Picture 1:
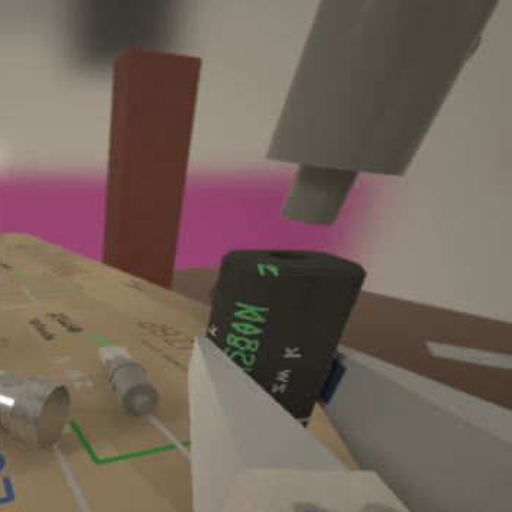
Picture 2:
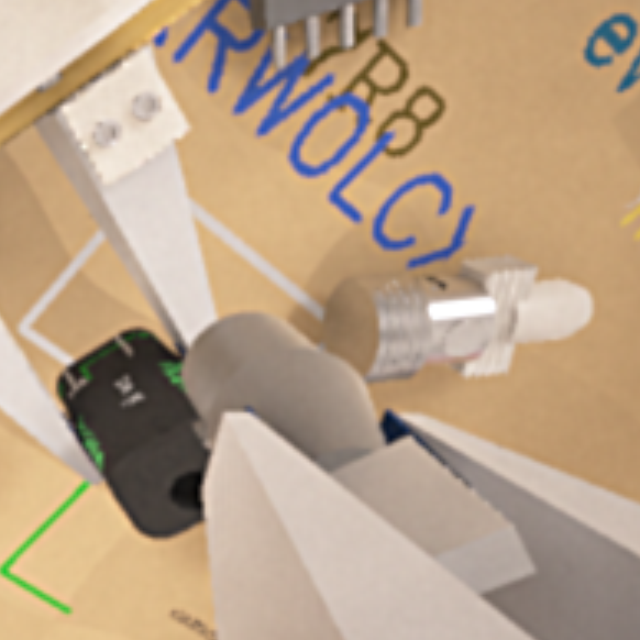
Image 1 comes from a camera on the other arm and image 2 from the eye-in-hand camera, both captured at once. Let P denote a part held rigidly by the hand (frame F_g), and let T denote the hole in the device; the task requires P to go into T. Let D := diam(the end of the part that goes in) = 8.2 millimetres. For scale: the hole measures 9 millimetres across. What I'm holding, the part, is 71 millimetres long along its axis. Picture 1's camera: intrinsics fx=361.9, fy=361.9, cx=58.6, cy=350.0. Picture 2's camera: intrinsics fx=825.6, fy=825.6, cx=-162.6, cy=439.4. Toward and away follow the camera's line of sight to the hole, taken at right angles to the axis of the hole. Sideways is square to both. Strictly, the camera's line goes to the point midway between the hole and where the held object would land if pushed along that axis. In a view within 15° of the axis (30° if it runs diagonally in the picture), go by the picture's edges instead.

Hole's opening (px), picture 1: [287, 255]
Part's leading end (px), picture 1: [305, 219]
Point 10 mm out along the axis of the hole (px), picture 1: [299, 213]
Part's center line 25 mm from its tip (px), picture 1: [393, 21]
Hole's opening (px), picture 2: [193, 491]
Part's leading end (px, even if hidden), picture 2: [229, 352]
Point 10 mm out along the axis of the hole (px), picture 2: [211, 516]
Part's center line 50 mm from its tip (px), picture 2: [341, 483]
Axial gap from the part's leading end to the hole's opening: 12 mm
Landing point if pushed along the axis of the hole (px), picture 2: [203, 330]
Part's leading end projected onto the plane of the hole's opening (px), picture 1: [284, 290]

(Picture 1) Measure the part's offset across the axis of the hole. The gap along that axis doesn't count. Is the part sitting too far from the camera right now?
No

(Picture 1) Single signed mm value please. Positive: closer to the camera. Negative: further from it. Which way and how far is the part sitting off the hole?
34

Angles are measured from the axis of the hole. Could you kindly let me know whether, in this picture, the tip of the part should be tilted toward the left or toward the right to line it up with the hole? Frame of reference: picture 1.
The tip should be tilted toward the right.

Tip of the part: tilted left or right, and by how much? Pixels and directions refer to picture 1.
Left by 7°
